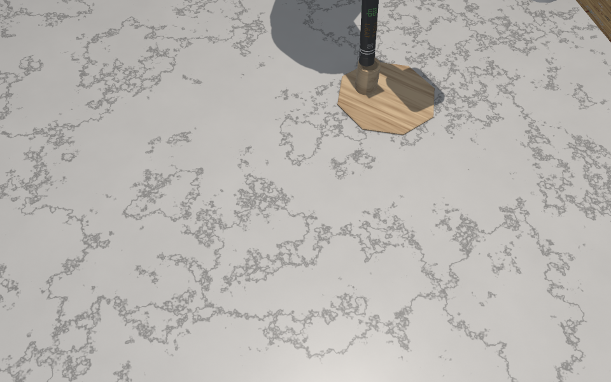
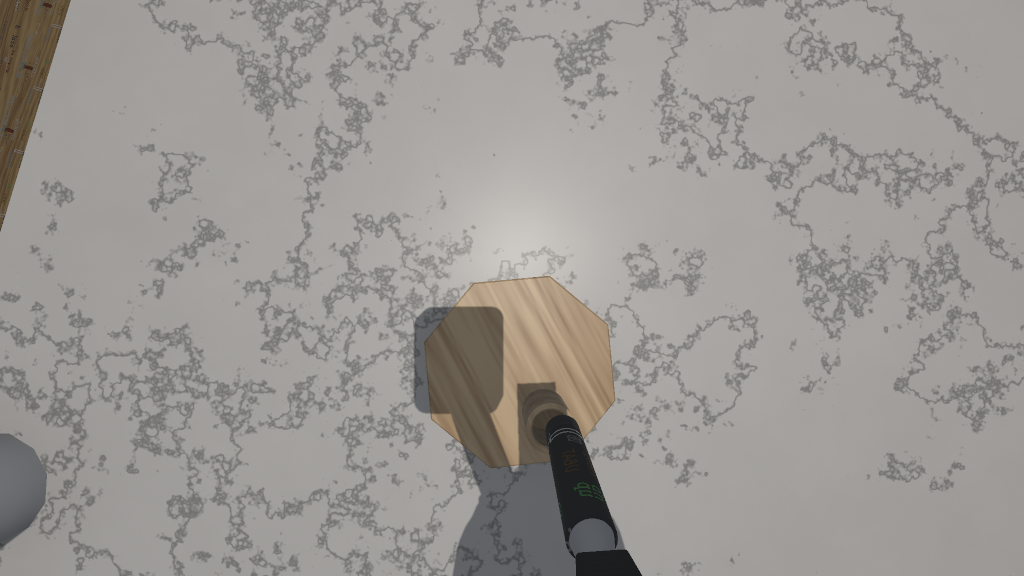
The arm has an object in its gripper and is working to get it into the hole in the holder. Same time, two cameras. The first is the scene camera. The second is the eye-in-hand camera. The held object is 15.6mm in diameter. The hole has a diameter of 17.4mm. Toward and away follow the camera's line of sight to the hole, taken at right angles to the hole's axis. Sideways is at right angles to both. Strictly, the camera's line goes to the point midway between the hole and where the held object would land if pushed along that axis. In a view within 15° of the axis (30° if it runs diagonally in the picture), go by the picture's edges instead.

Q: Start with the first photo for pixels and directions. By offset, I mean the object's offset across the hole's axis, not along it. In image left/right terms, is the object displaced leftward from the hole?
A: Yes

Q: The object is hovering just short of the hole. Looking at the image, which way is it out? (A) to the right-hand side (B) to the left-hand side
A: B

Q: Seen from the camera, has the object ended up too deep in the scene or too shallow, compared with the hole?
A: Too shallow

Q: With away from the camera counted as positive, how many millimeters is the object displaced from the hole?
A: -3 mm

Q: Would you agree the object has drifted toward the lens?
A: Yes

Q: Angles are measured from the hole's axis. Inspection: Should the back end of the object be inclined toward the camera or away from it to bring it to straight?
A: The back end should be inclined 7° toward the camera.

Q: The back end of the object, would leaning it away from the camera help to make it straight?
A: No

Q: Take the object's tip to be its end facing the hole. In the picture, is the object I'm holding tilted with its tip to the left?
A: No

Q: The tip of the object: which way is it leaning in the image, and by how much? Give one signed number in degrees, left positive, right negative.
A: -5°

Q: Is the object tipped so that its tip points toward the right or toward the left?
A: Its tip points toward the right.
